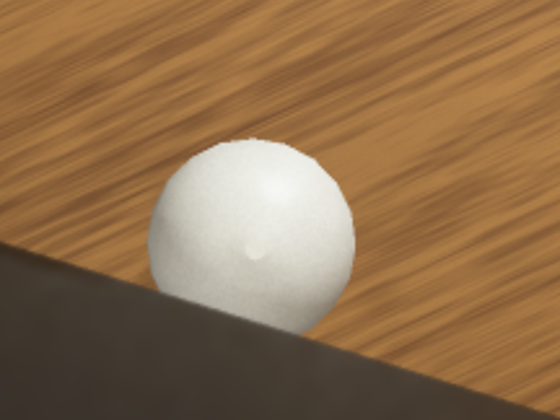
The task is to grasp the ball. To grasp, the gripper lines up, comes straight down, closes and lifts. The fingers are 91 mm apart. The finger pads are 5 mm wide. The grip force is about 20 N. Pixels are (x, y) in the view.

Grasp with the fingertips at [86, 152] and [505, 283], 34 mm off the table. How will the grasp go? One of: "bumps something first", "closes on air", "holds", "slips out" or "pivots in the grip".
slips out
